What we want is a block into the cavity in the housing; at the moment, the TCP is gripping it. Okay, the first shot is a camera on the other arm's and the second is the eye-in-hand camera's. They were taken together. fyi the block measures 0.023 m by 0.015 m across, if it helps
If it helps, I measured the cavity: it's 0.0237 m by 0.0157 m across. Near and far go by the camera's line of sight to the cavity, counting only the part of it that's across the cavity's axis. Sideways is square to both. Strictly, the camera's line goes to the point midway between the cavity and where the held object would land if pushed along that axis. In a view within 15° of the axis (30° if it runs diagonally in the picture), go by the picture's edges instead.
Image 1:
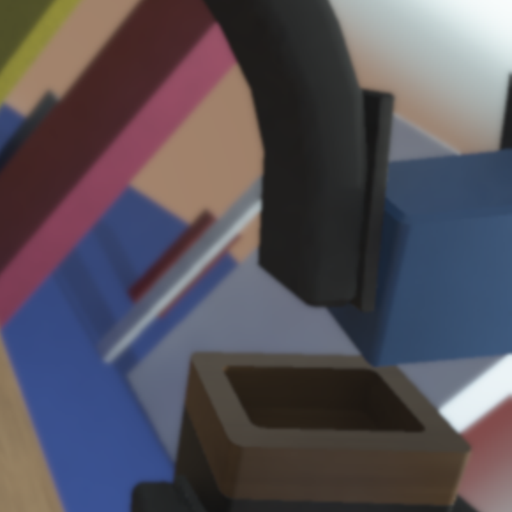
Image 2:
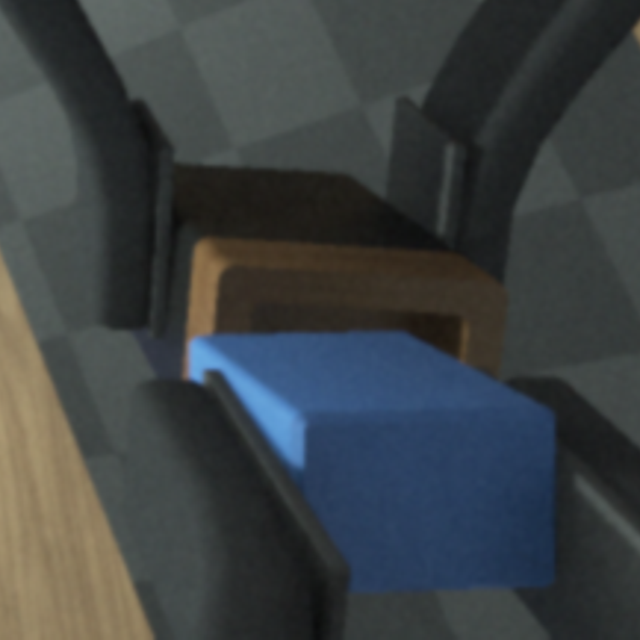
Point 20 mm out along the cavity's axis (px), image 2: (441, 473)
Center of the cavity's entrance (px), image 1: (317, 396)

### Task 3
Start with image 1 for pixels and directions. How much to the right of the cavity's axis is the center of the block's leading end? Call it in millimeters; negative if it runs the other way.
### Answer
10.9

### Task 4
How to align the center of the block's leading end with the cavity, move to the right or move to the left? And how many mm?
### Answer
10.9 mm left

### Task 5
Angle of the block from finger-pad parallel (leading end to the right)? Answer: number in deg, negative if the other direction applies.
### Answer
2.5
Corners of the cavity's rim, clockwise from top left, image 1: (220, 365), (374, 368), (430, 432), (253, 428)
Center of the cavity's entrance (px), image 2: (353, 376)

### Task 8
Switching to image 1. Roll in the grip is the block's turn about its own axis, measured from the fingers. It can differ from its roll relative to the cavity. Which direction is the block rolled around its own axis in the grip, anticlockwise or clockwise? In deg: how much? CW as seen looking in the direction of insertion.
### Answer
0.0°
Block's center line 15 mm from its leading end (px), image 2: (380, 467)
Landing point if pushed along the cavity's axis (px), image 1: (404, 408)

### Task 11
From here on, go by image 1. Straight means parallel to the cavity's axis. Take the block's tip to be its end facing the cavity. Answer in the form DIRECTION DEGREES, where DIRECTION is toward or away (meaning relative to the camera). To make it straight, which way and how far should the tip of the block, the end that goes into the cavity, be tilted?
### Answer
toward 9.5

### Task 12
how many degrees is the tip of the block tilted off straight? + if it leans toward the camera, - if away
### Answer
-9.5°
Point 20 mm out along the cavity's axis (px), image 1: (345, 272)
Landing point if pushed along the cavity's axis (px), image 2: (253, 348)
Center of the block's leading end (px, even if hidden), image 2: (298, 406)
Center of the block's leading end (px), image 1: (428, 327)

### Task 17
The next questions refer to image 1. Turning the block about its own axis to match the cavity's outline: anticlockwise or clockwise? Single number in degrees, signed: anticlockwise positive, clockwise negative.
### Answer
-2.7

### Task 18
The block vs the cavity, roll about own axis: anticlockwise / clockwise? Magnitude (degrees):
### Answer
2.7° anticlockwise
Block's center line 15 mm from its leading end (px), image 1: (453, 231)
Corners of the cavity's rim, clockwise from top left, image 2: (252, 301), (469, 315), (454, 450), (239, 435)

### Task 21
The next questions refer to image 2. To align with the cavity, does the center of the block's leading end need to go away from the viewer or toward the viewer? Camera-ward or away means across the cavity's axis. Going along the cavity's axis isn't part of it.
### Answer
Away
